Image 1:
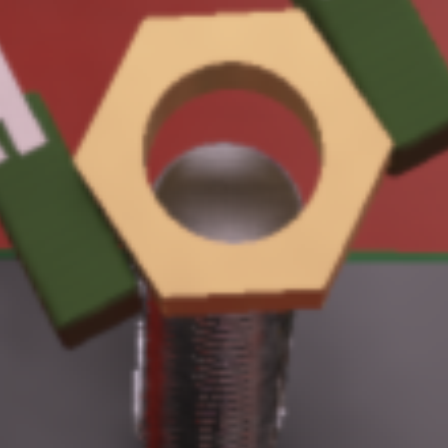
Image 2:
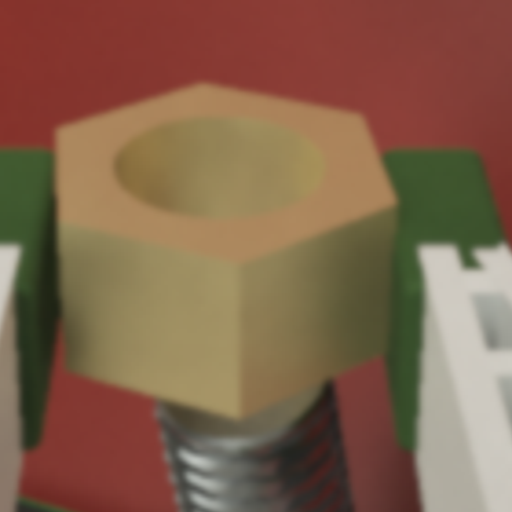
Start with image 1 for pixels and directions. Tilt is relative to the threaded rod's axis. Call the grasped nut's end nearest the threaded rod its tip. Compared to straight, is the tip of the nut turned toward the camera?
No

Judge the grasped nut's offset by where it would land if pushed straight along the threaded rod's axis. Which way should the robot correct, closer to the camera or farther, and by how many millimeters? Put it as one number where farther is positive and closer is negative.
-0.8 mm
